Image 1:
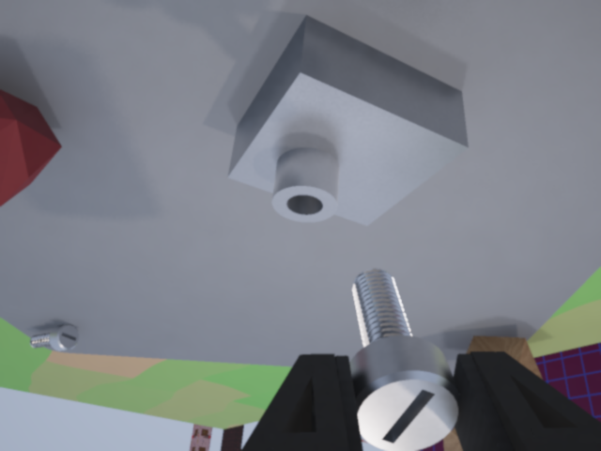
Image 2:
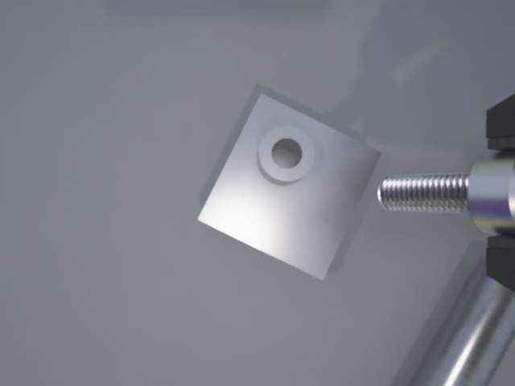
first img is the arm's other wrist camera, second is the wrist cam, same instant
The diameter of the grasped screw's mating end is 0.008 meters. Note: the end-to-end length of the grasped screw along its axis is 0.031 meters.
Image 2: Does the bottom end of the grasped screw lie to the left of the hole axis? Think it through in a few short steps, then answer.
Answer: Tip at (388, 192), hole at (286, 153)
Gap along the axis ≈ 29.4 mm
Pushed straight in, it lands at (354, 202)
Its miss has a component of 66.7 px right
Scale that way ≈ 3.4 px/mm
Offset = 66.7 / 3.4 = 19.6 mm
Answer: No

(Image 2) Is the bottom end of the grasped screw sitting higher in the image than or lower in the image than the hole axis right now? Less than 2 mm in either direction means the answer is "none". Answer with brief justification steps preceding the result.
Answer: Tip at (388, 192), hole at (286, 153)
Gap along the axis ≈ 29.4 mm
Pushed straight in, it lands at (354, 202)
Its miss has a component of 48.7 px toward the bottom of the picture
Scale that way ≈ 3.4 px/mm
Offset = 48.7 / 3.4 = 14.3 mm
Answer: Lower

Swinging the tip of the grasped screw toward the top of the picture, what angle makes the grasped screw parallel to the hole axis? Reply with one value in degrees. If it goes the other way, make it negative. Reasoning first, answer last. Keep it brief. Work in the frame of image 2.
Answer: Tip at (388, 192)
20 mm back along its center line: (472, 192)
If it were straight, that would be at (425, 182)
The difference has a component of 8.4 px toward the bottom of the picture
At about 5.36 px/mm, that's 8.4 / 5.36 = 1.6 mm
Its back end leans asin(1.6 / 20) = 5° that way, so its tip points toward the top of the picture
Answer: -5
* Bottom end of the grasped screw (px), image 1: (373, 285)
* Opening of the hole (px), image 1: (304, 205)
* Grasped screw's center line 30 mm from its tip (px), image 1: (405, 410)
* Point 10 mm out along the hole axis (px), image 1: (301, 240)
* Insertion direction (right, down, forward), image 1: [0.07, -0.85, 0.51]
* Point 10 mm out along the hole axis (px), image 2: (291, 146)
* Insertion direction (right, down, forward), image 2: [-0.05, 0.09, 0.99]
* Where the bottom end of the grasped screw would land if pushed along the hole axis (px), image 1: (373, 160)
